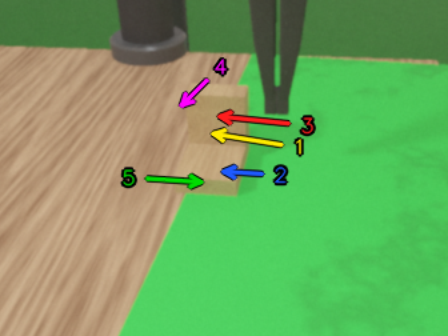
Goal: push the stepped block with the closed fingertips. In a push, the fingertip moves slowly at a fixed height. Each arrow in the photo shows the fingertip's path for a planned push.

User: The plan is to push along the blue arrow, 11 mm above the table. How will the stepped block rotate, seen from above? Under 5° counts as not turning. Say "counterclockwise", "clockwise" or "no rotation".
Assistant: clockwise
